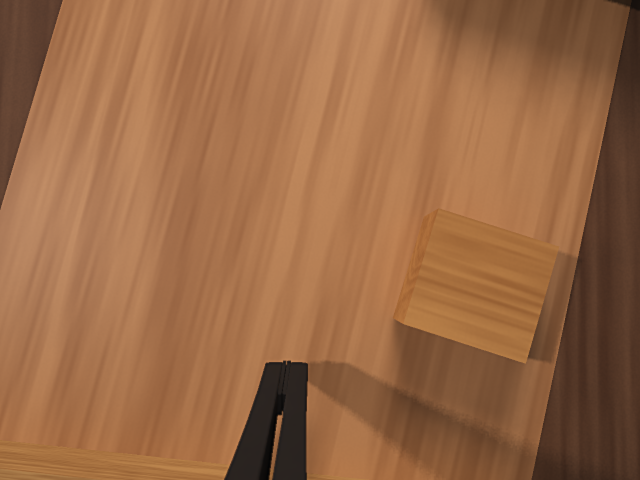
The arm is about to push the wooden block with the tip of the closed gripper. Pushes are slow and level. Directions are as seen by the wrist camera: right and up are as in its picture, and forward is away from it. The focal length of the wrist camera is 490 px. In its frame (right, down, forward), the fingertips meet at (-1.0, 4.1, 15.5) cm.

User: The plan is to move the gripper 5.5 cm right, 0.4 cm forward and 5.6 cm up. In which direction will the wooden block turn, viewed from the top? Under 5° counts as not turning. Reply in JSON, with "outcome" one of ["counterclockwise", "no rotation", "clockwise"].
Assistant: {"outcome": "clockwise"}
